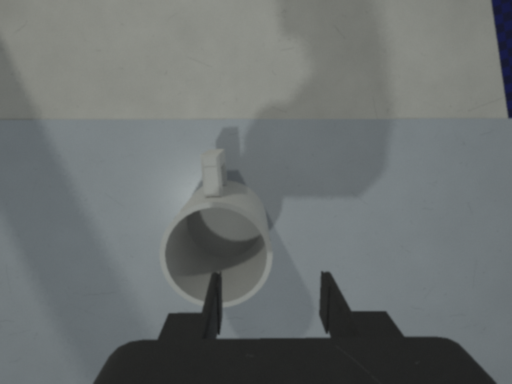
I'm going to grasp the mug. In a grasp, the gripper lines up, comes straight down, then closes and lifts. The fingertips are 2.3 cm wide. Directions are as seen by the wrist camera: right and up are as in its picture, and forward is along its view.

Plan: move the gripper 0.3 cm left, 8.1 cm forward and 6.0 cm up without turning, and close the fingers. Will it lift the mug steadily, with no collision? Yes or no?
No

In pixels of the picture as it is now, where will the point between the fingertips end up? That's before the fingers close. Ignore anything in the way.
(261, 175)

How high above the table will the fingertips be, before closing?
3.6 cm
